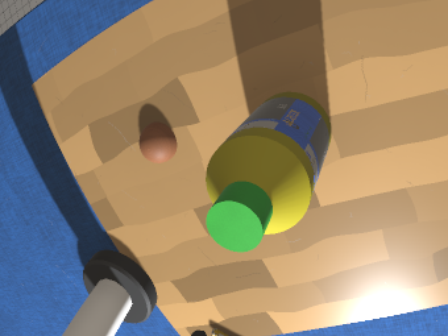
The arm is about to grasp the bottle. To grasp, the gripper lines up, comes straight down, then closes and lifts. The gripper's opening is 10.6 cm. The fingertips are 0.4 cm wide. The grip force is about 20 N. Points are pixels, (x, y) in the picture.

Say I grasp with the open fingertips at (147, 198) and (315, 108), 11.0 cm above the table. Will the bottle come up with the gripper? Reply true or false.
false
